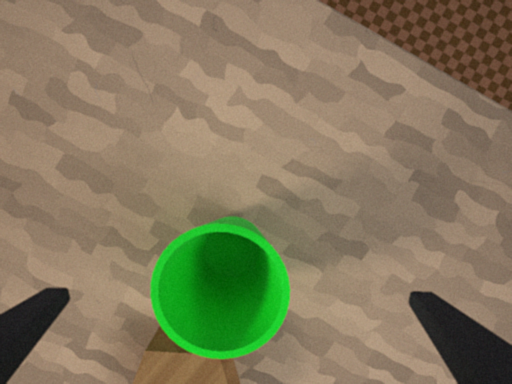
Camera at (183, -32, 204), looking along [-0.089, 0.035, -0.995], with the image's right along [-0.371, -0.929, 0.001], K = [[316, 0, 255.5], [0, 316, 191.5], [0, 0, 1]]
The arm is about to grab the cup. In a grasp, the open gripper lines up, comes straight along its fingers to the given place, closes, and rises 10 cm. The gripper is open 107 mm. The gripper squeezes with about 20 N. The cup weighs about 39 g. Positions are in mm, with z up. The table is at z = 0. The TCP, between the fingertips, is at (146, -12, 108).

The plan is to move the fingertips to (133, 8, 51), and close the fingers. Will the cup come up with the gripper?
Yes.

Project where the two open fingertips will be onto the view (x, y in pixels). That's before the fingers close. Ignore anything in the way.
(112, 284) and (326, 286)

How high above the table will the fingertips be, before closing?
51 mm

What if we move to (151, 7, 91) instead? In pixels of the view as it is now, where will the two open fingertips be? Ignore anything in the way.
(43, 282) and (334, 285)
